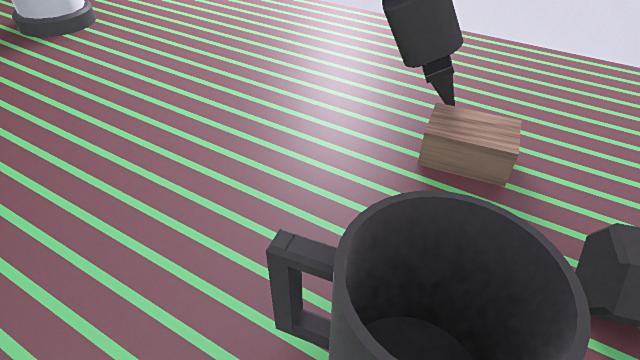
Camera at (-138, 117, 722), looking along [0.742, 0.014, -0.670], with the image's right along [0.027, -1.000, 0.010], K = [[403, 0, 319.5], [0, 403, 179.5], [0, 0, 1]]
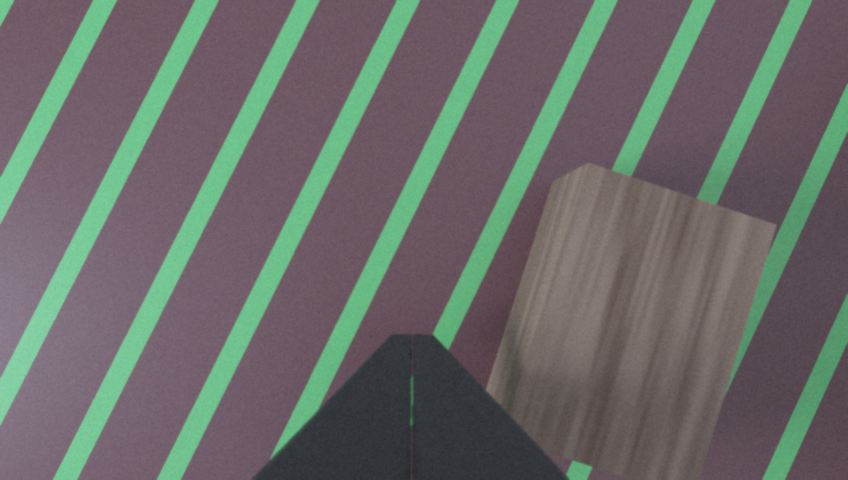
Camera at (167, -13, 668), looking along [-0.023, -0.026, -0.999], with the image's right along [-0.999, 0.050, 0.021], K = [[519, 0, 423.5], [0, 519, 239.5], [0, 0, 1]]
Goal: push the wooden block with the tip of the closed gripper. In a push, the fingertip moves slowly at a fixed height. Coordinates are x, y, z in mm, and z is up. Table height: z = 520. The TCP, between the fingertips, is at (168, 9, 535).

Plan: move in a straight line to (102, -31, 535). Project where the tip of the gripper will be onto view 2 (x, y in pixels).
(659, 173)

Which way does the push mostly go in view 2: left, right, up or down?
right

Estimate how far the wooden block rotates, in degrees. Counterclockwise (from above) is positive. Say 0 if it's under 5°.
-28
